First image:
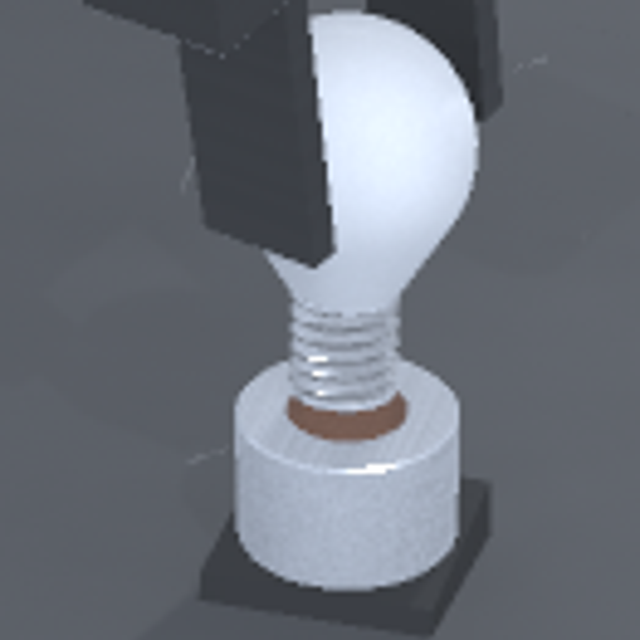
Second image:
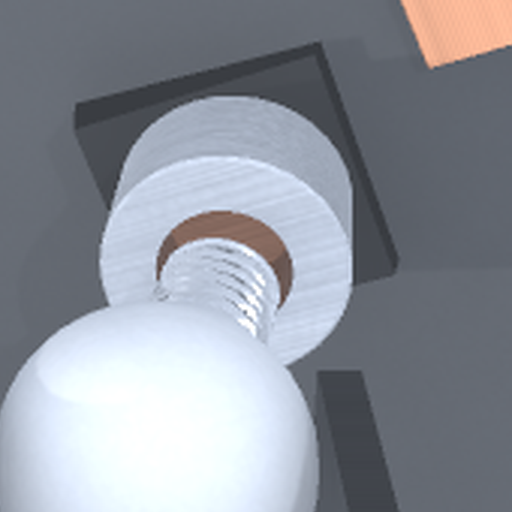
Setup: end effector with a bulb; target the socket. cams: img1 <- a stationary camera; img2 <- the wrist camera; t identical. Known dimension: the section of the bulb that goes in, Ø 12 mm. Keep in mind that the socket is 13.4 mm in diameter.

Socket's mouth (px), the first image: [347, 408]
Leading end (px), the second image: [221, 287]
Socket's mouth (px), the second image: [224, 271]
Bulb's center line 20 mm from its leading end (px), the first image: [346, 216]
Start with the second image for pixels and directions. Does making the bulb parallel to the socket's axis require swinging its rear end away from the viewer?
No
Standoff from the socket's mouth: 2 mm
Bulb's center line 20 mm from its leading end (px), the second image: [174, 408]
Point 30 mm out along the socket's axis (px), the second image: [198, 446]
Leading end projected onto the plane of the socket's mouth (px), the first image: [342, 406]
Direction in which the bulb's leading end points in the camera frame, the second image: [0.33, -0.48, 0.81]
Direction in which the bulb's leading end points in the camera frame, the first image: [-0.05, 0.83, 0.55]
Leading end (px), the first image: [342, 391]
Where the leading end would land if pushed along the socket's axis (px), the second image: [222, 277]
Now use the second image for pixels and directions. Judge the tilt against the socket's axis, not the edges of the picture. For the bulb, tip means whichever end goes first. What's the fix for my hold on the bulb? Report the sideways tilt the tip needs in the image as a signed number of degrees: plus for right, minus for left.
-7°
